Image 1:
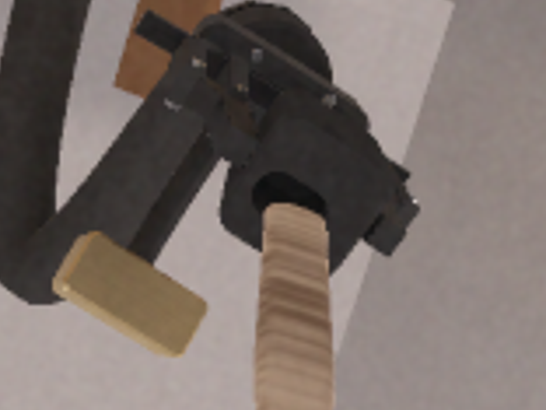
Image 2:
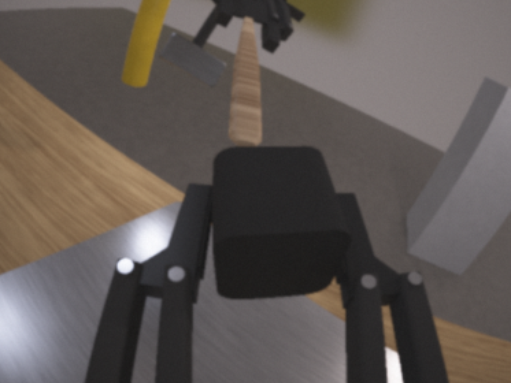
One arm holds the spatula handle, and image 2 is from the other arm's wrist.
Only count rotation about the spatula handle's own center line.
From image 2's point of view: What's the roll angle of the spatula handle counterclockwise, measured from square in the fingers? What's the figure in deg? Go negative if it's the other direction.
15
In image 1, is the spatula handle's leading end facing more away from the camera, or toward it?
Away
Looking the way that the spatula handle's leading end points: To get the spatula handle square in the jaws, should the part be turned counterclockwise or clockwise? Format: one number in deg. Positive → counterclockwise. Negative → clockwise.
15
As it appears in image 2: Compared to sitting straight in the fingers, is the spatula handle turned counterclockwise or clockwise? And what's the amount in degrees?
Counterclockwise, 15°
